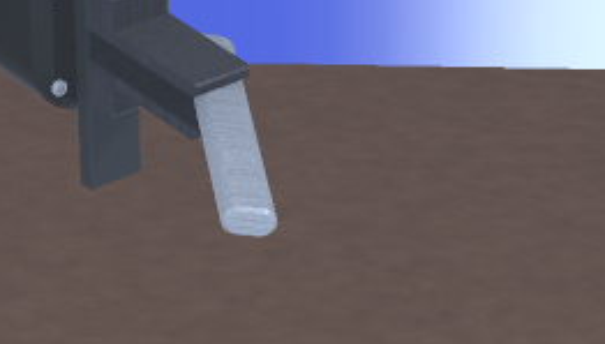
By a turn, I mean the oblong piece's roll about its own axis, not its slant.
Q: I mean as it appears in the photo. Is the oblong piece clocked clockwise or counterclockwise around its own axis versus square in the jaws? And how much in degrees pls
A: clockwise, 8 degrees
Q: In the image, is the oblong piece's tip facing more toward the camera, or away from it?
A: toward
